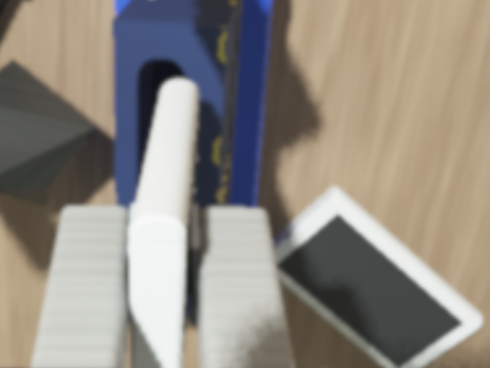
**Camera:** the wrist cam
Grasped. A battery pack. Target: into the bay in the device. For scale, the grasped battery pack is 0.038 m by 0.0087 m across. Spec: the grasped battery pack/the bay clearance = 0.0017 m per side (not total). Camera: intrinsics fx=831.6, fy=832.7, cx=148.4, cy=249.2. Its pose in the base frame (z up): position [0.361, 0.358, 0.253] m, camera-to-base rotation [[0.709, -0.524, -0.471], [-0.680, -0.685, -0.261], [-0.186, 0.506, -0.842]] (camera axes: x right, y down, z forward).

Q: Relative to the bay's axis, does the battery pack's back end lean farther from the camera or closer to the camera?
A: closer
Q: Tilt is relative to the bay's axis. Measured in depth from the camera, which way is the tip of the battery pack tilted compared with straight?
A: Away from the camera
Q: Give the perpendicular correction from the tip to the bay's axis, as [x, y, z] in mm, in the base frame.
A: [-5.5, 3.6, 0.0]
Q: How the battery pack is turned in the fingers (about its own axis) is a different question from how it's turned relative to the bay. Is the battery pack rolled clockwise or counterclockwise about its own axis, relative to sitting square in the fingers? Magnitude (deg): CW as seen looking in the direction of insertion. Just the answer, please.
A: clockwise, 1°
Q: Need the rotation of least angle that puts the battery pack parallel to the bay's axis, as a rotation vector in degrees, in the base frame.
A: [-3, -6, 0]
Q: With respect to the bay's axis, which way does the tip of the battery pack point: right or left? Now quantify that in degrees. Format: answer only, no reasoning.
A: left, 5°
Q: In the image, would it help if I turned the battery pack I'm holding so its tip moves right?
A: Yes
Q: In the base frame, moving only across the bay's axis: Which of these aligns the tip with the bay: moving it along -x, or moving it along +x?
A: -x
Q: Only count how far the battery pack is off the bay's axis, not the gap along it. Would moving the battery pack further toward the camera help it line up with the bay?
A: No
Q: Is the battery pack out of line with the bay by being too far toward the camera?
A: Yes
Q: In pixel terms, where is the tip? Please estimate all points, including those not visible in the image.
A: (177, 156)
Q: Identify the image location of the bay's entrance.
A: (160, 138)
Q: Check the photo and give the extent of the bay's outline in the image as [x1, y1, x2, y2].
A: [137, 58, 185, 209]
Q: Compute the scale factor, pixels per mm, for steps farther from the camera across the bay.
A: 3.6
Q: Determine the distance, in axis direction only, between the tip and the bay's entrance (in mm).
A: 13.0 mm
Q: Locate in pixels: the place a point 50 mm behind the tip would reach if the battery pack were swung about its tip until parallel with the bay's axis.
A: (136, 266)
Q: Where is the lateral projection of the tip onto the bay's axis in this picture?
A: (151, 159)
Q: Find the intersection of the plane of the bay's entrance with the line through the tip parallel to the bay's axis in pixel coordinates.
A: (186, 135)
